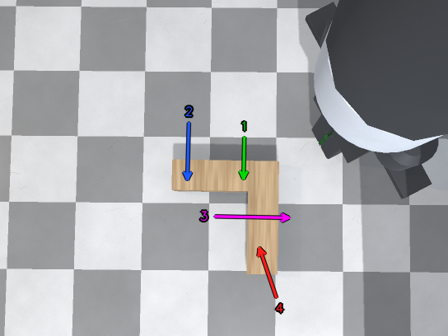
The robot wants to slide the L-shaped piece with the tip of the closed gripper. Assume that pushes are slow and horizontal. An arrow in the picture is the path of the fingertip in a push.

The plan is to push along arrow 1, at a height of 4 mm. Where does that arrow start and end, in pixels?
From (244, 137) to (243, 178)

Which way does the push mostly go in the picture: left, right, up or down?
down

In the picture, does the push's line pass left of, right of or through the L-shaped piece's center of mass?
Through it

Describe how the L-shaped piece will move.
It slides along with almost no turn.
